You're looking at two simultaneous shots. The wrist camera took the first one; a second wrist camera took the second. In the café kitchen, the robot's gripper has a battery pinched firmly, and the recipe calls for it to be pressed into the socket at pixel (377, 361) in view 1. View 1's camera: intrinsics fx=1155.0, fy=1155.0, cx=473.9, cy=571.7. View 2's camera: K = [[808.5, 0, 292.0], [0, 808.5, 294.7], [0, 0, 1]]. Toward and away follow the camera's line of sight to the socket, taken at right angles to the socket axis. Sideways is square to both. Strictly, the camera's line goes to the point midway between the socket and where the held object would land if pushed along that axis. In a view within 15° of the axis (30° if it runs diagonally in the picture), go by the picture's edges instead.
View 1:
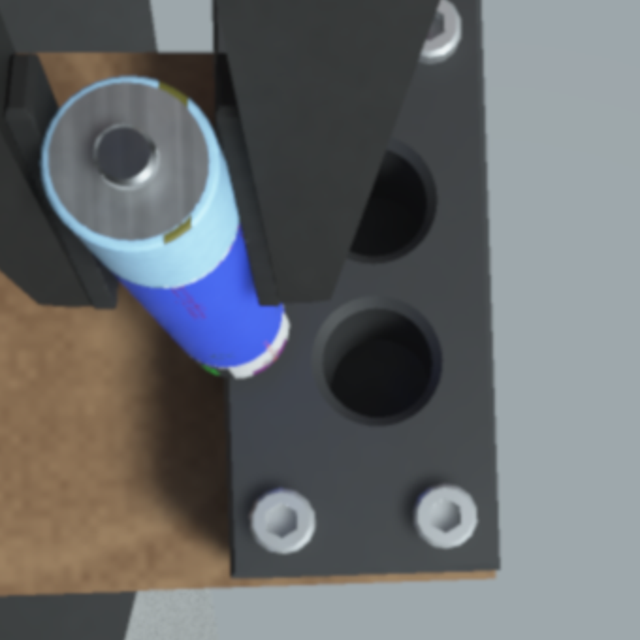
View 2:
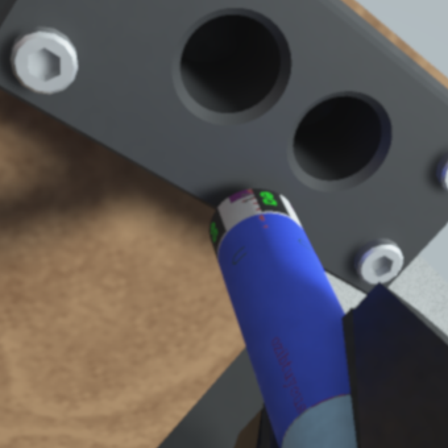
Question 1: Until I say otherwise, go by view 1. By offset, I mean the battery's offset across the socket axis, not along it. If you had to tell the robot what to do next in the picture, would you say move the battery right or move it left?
I'd say move it right.
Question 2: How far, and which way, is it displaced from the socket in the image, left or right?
13.8 mm left
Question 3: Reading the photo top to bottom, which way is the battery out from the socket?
Toward the top
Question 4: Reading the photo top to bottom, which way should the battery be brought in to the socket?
Toward the bottom
